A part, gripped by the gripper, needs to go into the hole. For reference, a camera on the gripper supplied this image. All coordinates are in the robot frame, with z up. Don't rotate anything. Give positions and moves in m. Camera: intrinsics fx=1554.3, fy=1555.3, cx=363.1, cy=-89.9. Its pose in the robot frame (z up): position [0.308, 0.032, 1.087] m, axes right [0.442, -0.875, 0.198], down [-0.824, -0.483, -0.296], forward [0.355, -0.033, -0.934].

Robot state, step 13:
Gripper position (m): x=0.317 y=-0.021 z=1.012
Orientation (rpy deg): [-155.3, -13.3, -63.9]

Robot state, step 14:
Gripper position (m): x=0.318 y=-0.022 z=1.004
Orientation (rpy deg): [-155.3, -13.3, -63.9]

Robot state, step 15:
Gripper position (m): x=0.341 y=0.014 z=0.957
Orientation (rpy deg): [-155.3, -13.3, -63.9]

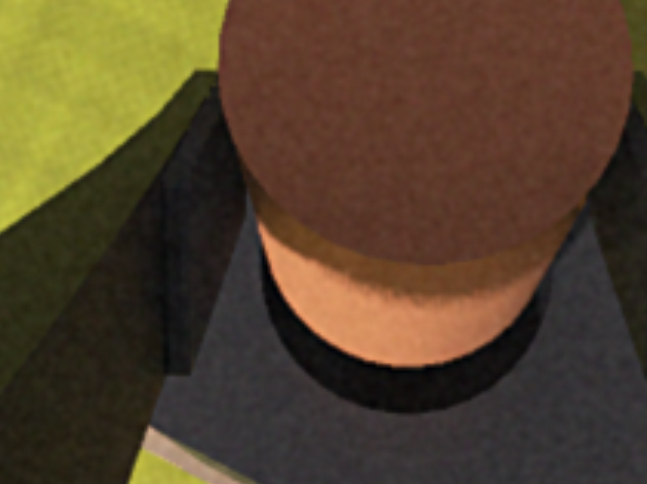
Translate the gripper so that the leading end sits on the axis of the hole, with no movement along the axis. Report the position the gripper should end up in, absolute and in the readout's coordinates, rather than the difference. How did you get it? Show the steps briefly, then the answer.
Now at x=0.341 y=0.014 z=0.957
Move by x=-0.002 y=-0.001 z=0.000
x: 0.341 - 0.002 = 0.339
y: 0.014 - 0.001 = 0.013
z: 0.957 + 0.000 = 0.957
So: x=0.339 y=0.013 z=0.957

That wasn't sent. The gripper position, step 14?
x=0.318 y=-0.022 z=1.004

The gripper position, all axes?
x=0.341 y=0.014 z=0.957

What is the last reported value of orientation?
[-155.3, -13.3, -63.9]
